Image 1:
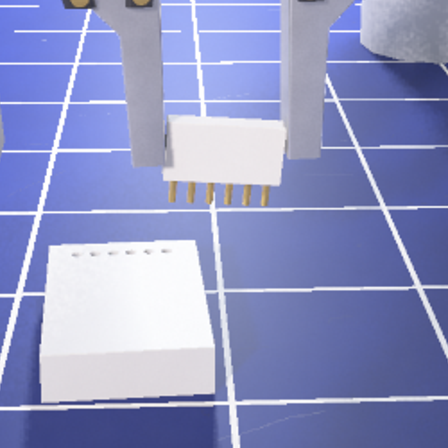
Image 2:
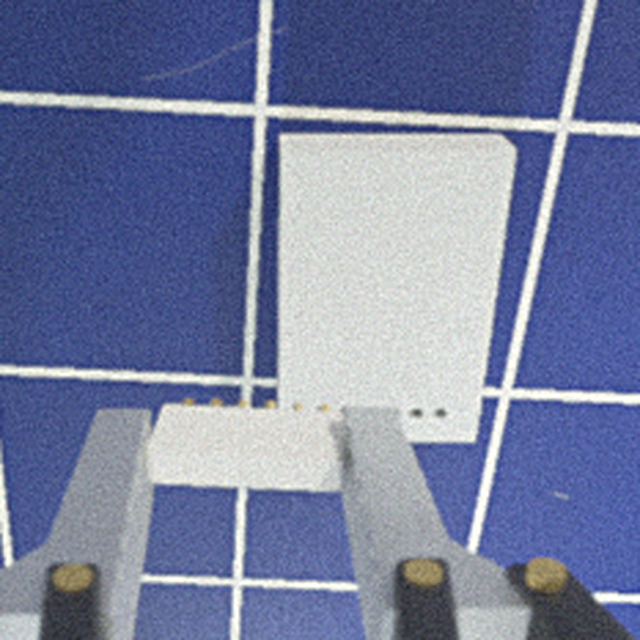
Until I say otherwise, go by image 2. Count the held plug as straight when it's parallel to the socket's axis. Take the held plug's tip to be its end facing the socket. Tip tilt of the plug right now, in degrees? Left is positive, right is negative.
-5°
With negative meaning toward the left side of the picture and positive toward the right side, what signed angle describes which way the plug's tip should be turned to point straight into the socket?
-5°
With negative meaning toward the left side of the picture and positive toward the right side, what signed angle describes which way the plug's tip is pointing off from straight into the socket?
+5°
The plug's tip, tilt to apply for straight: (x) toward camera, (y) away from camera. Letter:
x
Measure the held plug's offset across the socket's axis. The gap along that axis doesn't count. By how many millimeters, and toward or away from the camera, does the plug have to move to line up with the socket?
17 mm away from the camera.
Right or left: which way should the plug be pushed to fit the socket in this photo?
It should be pushed to the right.
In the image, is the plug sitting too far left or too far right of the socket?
Left
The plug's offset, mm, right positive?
-24 mm
